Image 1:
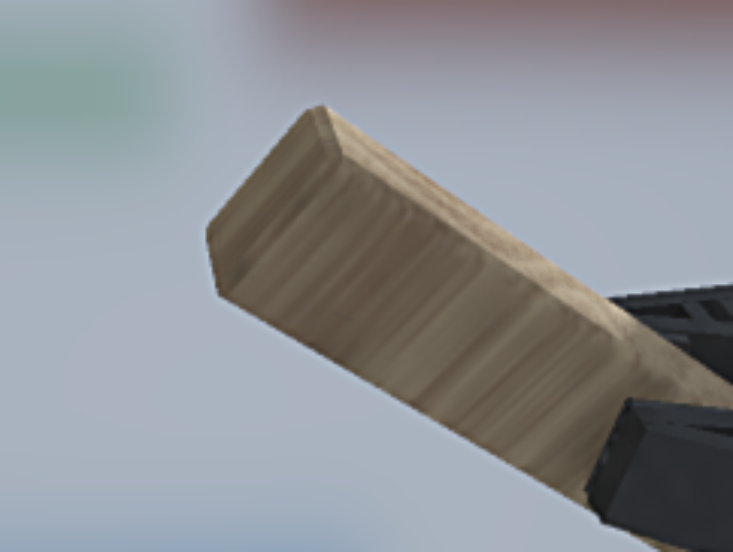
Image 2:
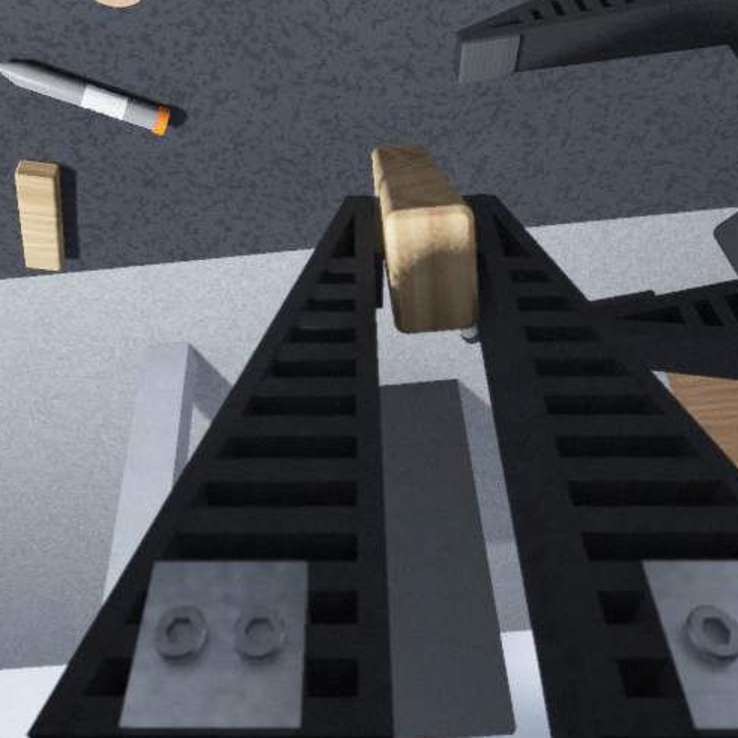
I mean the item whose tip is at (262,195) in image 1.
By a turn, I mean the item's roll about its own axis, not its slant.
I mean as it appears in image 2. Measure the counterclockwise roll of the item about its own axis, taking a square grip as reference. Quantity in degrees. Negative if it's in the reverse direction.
5
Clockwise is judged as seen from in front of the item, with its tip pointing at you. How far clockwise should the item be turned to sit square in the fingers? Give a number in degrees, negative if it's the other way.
-5
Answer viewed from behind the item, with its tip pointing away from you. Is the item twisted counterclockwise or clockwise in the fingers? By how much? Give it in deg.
counterclockwise, 5°
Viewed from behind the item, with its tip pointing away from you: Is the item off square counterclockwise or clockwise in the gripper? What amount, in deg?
counterclockwise, 5°
